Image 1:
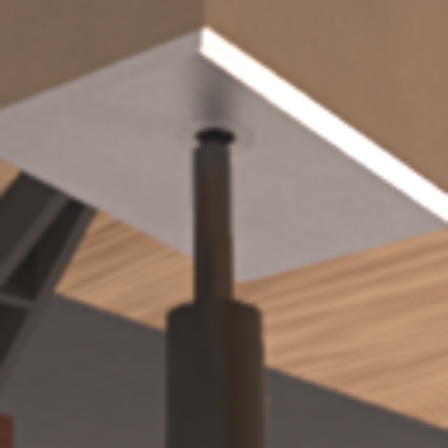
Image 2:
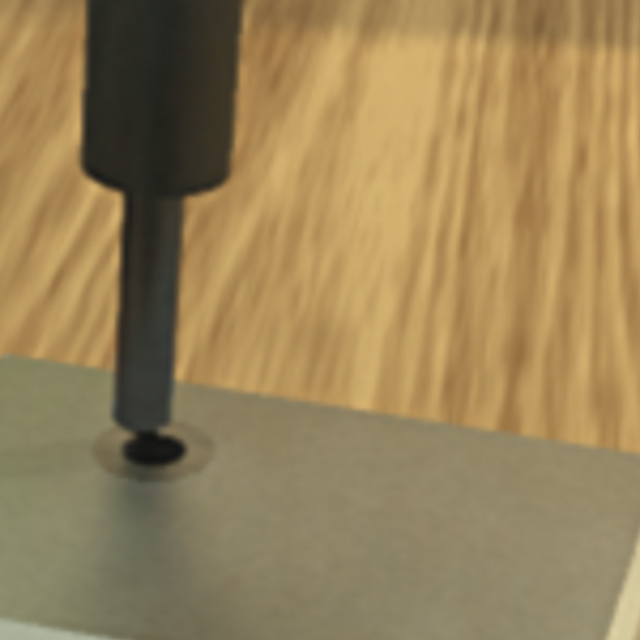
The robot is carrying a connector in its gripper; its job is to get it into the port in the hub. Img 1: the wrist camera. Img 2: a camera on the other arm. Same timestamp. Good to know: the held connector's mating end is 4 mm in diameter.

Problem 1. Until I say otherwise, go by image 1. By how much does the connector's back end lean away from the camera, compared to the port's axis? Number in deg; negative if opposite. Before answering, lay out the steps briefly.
If it were straight, the connector would be seen about 62° from end-on
It's seen about 63° from end-on
Its back end leans 63 - 62 = 1° away from the camera, so its tip points toward the camera
Final answer: +1
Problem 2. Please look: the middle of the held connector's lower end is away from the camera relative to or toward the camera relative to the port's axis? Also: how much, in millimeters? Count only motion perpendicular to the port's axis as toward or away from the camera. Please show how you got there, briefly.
Image 1: tip at (211, 147), port at (215, 137)
Image 2: tip at (141, 424), port at (153, 450)
Let g be the gap along the axis, d the offset away from image 1's camera, and s the offset to the right in image 1
s ≈ -0.4 mm
In image 1 it looks 1.0 mm out along the axis: 0.88 g + 0.47 d = 1.0
In image 2 it looks 1.7 mm out along the axis: 0.86 g - 0.43 d + 0.27 s = 1.7
Solving: g = 1.6 mm, d = -0.9 mm
Final answer: toward, 0.9 mm
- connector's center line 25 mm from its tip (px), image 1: (215, 386)
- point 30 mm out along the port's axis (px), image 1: (203, 423)
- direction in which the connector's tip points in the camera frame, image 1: [-0.03, -0.93, 0.37]
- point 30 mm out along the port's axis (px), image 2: (154, 9)
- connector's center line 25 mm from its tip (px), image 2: (162, 57)
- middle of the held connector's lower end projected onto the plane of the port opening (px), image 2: (141, 446)
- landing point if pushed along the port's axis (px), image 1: (211, 132)
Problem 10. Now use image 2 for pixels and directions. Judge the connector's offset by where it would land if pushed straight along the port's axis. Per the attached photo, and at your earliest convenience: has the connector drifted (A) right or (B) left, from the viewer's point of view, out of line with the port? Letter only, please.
B
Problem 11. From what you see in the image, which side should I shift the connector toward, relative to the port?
The right
